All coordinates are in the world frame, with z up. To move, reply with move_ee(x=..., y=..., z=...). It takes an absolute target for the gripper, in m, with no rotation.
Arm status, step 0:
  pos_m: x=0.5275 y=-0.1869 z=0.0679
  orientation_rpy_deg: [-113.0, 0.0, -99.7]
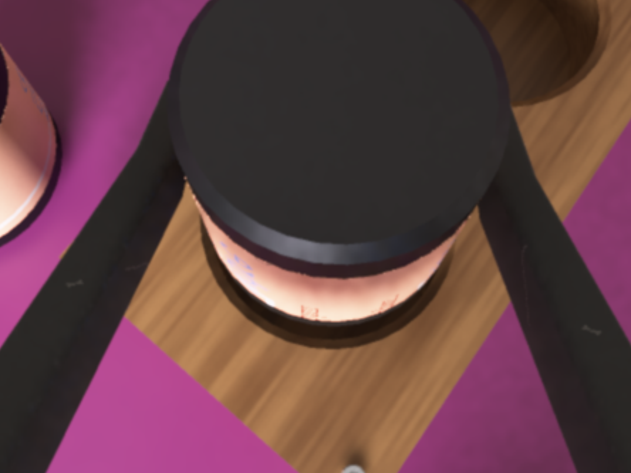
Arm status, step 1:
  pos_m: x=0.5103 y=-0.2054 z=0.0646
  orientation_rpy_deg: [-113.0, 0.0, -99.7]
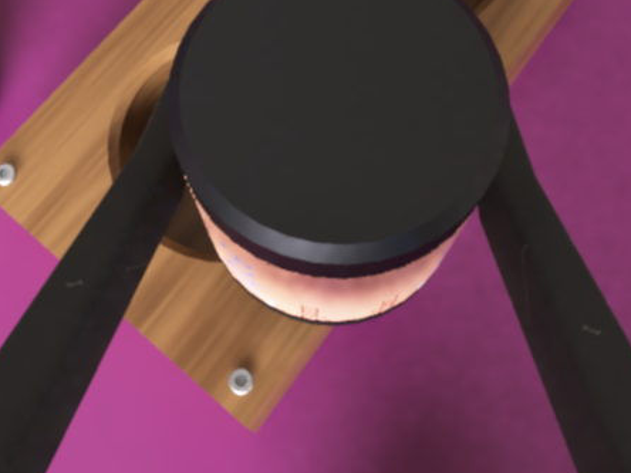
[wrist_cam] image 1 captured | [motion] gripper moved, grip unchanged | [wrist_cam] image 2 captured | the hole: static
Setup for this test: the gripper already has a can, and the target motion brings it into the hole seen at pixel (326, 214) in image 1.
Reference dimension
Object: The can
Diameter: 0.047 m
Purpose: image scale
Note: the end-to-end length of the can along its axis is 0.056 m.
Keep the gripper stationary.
move_ee(x=0.5103, y=-0.2054, z=0.0646)
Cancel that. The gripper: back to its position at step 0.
move_ee(x=0.5275, y=-0.1869, z=0.0679)
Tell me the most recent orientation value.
[-113.0, 0.0, -99.7]
